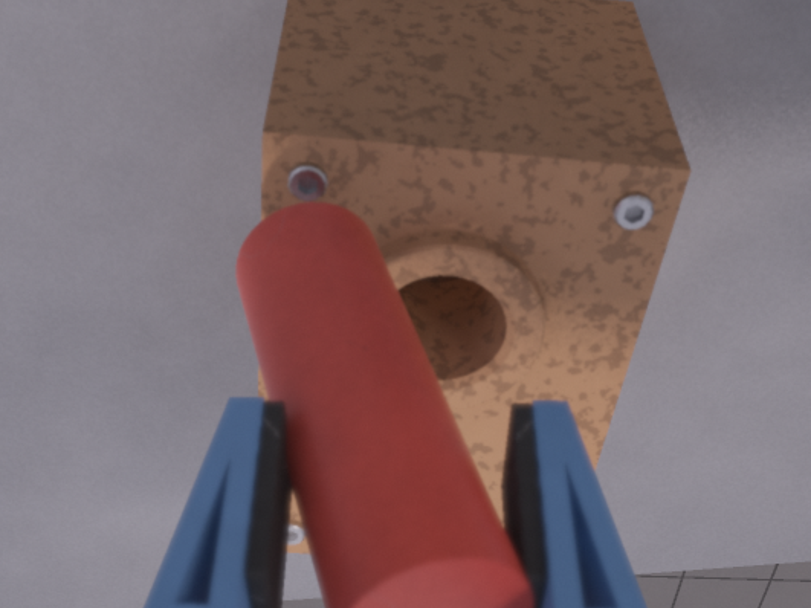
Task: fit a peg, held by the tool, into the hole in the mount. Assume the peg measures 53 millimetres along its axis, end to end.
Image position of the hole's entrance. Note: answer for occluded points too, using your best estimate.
(441, 334)
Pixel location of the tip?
(307, 266)
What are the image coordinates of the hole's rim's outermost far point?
(437, 385)
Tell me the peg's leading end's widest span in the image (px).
144 px
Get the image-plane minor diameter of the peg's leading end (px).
121 px
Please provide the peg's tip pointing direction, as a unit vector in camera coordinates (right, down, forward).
[-0.23, -0.69, 0.69]
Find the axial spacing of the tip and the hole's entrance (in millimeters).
7.3 mm
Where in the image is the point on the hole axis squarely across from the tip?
(442, 371)
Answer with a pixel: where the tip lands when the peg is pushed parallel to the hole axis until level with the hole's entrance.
(311, 231)
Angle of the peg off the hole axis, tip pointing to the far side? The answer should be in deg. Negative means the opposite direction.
+0.9
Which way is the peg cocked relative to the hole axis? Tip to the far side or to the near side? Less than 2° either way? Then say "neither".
neither
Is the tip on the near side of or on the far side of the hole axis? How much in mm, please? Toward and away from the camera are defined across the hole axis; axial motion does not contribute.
Near side, 14.6 mm
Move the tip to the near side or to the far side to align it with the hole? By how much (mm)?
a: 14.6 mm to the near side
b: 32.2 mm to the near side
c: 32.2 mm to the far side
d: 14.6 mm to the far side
d
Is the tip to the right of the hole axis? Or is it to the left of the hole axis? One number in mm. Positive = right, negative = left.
-16.4
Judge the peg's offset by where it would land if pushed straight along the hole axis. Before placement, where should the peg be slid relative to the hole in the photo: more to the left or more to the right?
It should be slid more to the right.
